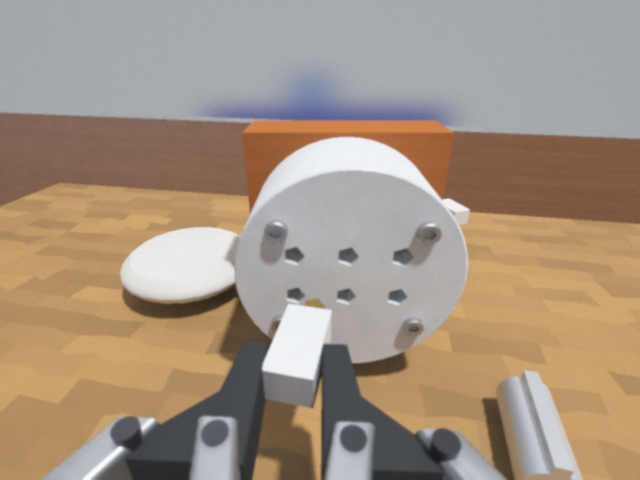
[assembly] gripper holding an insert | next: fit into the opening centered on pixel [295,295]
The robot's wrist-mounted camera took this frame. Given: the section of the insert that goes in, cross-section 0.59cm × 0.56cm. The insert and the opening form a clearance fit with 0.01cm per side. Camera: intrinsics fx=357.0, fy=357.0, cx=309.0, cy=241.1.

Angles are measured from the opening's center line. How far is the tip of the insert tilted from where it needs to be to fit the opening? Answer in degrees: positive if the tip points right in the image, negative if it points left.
+11°
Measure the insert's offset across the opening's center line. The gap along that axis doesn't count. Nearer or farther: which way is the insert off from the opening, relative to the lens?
Nearer
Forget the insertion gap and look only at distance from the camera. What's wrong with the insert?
Too close to the camera.
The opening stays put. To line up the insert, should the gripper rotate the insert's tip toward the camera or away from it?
Rotate the tip 4° away from the camera.
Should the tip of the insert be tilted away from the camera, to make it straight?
Yes
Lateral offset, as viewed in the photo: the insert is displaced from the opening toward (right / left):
Right
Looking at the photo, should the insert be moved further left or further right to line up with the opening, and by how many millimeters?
Further left, 6.1 mm
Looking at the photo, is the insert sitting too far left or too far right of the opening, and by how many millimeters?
Too far right, 6.1 mm
